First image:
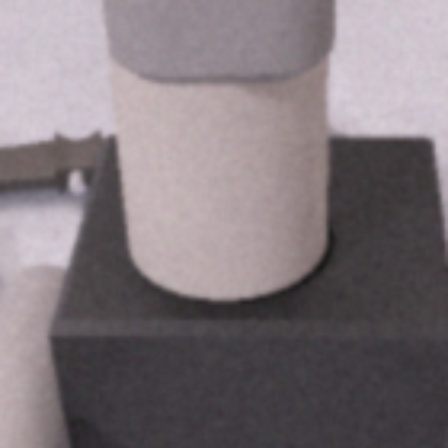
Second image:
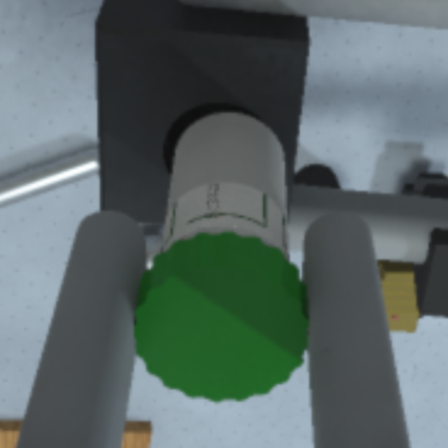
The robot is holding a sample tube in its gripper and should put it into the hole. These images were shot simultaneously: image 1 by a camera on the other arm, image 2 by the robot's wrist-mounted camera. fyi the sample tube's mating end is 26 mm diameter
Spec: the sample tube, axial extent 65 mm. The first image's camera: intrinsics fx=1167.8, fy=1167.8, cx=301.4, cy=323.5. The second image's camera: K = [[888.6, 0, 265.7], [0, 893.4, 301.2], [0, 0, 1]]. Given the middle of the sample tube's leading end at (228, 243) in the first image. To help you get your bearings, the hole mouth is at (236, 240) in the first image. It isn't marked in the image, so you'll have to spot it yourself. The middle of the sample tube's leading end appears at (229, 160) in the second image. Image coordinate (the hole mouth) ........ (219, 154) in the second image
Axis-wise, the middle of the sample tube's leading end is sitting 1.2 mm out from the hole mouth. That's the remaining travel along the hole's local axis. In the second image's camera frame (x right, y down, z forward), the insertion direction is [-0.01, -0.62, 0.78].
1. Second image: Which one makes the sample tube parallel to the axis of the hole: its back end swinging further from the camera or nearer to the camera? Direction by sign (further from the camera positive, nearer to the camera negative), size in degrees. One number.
0
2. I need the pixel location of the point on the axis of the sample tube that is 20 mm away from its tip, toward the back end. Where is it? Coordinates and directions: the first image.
(221, 111)
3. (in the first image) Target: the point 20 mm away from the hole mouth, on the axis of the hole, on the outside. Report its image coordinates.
(230, 109)
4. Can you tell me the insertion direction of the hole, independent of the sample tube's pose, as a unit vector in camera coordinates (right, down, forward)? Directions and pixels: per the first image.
[0.00, 0.77, 0.64]
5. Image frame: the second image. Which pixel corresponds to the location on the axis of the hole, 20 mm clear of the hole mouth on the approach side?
(216, 199)
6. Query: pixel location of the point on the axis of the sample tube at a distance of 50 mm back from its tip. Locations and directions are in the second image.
(223, 289)
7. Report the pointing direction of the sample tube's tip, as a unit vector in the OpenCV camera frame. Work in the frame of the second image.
[-0.01, -0.62, 0.78]
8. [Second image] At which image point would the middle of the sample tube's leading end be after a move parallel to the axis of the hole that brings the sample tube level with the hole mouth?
(229, 158)
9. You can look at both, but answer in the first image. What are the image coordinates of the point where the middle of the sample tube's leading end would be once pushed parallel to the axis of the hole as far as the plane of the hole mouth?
(229, 250)
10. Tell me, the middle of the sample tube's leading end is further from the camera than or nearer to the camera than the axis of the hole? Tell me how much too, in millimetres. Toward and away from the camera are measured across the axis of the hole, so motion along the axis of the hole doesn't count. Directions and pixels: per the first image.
Nearer, 2.3 mm
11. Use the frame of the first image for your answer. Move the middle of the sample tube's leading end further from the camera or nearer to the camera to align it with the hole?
Further
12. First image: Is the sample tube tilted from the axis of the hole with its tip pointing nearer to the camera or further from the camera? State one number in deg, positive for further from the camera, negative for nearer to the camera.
0
